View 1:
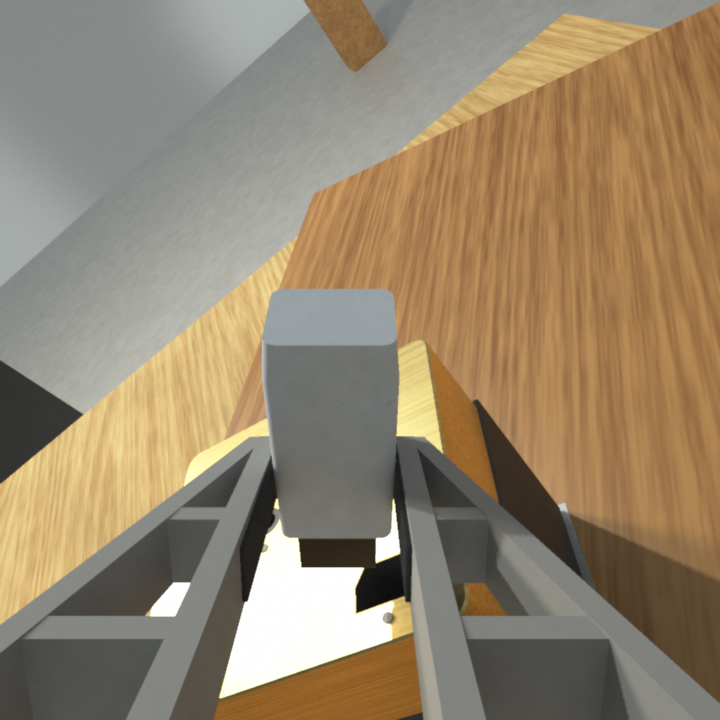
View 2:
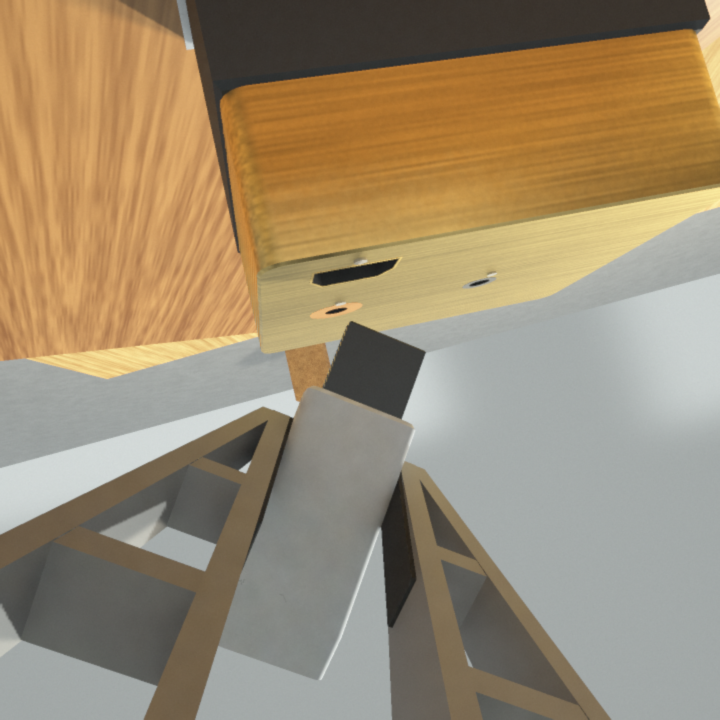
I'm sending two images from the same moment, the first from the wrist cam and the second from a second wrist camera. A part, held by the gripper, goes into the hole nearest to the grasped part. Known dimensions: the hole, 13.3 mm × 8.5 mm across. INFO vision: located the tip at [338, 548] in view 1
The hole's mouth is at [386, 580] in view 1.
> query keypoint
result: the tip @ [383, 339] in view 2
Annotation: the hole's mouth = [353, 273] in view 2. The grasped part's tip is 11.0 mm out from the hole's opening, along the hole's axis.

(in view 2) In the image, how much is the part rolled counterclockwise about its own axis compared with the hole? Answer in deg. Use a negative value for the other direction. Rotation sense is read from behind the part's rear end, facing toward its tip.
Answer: -1
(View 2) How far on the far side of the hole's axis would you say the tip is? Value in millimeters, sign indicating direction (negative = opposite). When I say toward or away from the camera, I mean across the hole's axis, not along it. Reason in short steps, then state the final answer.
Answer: View 2: tip at [383, 339], hole at [353, 273]
View 1: tip at [338, 548], hole at [386, 580]
Let g be the gap along the axis, d the offset away from view 2's camera, and s the offset to the right in view 2
s ≈ 2.2 mm
In view 2 it looks 11.2 mm out along the axis: 0.97 g + 0.25 d = 11.2
In view 1 it looks 9.5 mm out along the axis: 0.68 g + 0.65 d + 0.34 s = 9.5
Solving: g = 11.1 mm, d = 1.9 mm
Final answer: 1.9
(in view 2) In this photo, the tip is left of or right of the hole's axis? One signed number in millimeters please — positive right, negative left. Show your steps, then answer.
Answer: Tip at [383, 339], hole at [353, 273]
Gap along the axis ≈ 11.0 mm
Pushed straight in, it lands at [367, 273]
Its miss has a component of 13.9 px right
Scale that way ≈ 6.32 px/mm
Offset = 13.9 / 6.32 = 2.2 mm
Final answer: 2.2
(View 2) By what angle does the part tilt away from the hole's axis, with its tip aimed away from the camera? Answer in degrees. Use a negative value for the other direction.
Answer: 7
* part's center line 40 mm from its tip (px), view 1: [332, 369]
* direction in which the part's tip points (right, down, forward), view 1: [0.00, 0.78, 0.62]
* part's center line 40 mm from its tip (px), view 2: [289, 589]
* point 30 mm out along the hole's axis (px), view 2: [398, 462]
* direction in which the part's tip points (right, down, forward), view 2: [0.35, -0.92, 0.18]
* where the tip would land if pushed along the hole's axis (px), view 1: [373, 577]
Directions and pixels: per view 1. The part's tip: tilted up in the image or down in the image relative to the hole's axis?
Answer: down
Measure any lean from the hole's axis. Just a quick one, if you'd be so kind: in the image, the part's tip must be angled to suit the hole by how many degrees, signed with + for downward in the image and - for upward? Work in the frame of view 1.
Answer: -26°
